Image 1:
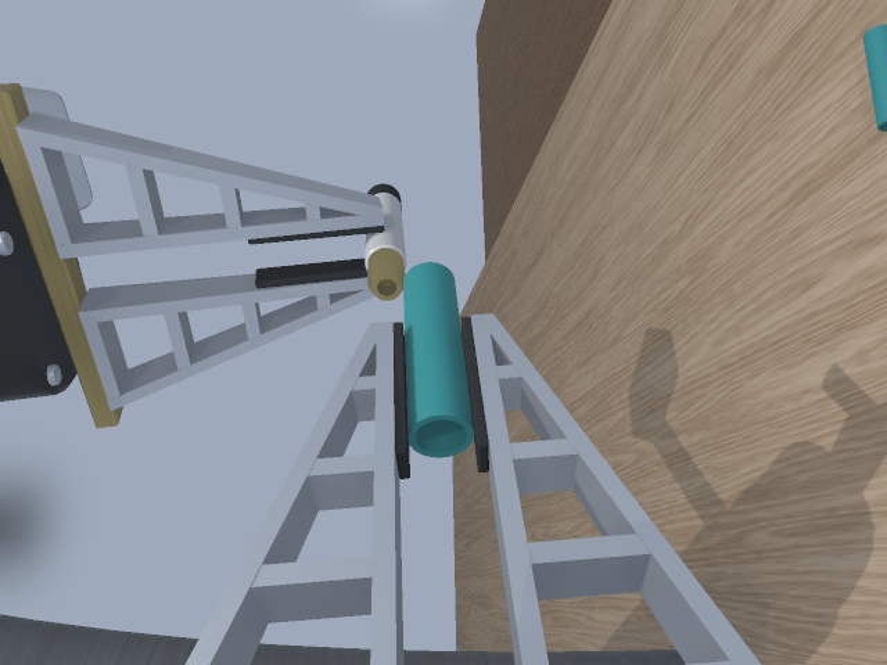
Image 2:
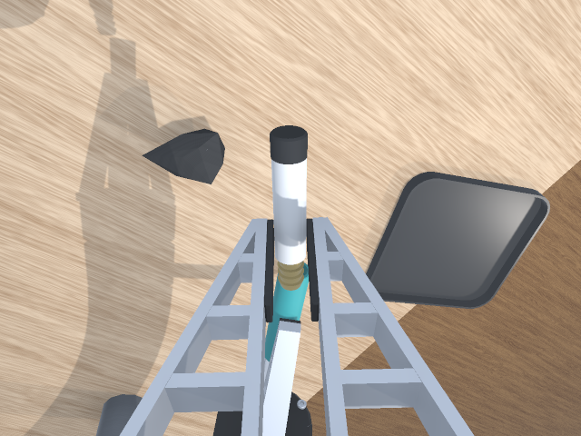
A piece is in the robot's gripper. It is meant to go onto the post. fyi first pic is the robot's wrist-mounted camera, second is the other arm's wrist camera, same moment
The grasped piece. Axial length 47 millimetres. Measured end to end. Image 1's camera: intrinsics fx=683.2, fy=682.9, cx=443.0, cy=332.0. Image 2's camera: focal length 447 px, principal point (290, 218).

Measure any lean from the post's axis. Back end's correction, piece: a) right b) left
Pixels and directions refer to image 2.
a
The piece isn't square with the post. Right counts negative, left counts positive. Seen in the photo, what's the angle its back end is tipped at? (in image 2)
10°
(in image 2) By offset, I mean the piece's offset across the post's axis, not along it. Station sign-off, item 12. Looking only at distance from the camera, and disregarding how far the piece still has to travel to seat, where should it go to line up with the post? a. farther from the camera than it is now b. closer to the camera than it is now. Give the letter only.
b
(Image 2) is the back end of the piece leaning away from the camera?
no
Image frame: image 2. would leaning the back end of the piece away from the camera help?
yes
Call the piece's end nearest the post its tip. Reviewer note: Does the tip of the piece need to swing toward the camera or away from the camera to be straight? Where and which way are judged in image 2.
The tip needs to swing 2° toward the camera.
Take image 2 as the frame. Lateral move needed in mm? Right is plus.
-2 mm
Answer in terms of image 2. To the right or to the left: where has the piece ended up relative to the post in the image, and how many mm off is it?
To the right, 2 mm
